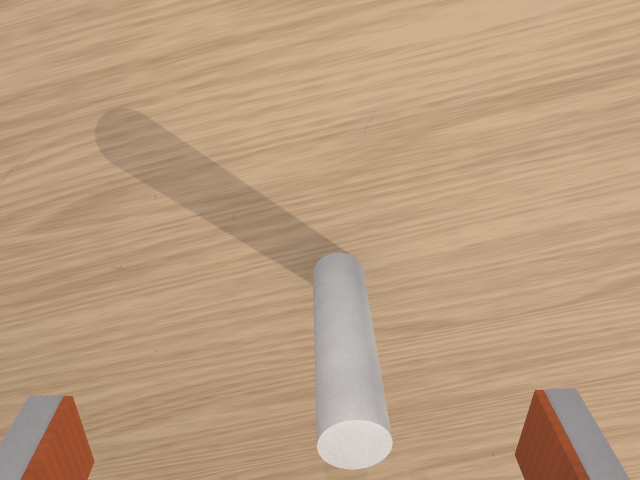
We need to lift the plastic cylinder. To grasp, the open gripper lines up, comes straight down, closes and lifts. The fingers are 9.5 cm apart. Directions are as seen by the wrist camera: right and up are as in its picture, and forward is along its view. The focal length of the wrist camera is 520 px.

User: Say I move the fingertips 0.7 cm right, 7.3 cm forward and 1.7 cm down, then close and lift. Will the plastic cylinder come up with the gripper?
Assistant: Yes
